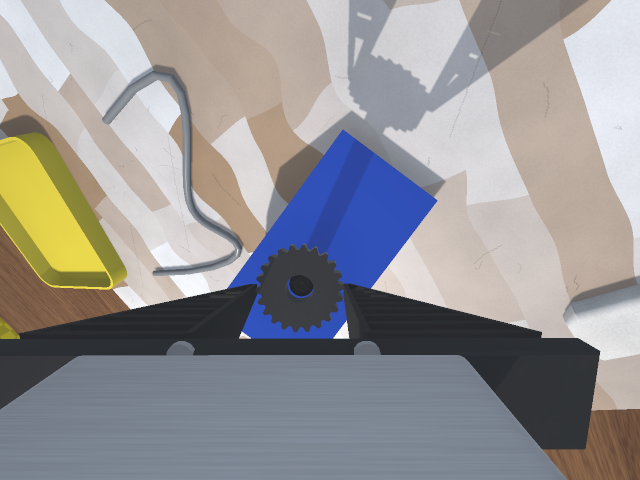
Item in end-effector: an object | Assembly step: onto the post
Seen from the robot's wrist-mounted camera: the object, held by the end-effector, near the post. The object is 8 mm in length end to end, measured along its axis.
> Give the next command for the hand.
It's lined up and straight, so push it straight on.
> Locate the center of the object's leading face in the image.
(300, 284)
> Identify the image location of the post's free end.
(301, 285)
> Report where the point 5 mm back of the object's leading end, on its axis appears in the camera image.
(300, 287)
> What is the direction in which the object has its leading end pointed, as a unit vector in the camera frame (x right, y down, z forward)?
[0.02, -0.06, 1.00]
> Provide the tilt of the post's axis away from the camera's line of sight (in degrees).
12
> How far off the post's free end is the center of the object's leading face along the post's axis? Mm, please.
Hard to tell from nearly end-on: probably 0 to 3 mm. A look from the side would help.
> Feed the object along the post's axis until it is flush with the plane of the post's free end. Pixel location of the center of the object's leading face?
(301, 284)
